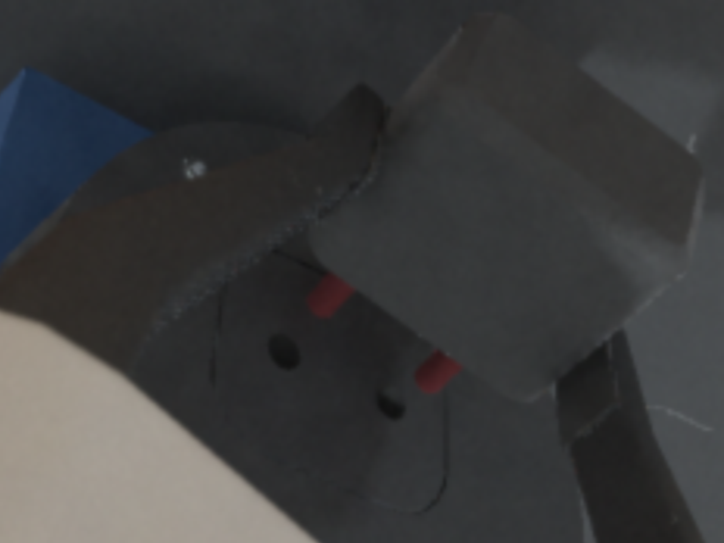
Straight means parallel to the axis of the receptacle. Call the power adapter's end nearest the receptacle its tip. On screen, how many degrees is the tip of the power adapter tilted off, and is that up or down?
7°, down

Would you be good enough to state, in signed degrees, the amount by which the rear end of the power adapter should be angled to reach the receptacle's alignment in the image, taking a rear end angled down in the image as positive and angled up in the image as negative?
+7°

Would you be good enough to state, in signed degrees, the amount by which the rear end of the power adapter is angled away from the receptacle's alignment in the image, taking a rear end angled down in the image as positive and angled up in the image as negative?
-7°

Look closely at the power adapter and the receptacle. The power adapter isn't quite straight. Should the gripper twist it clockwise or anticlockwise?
anticlockwise

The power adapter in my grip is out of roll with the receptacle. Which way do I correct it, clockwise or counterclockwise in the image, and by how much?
Counterclockwise, by 20°.

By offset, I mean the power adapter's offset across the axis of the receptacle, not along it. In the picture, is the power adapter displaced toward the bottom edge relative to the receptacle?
No

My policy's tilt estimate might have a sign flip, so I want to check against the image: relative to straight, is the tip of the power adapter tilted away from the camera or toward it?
The tip is tilted away from the camera.

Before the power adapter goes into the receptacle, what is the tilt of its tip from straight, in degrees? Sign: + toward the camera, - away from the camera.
-6°

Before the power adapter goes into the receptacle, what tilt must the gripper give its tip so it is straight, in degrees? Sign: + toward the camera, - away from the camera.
+6°

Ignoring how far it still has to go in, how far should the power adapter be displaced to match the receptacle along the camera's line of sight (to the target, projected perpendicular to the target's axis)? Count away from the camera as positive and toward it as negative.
-6.6 mm
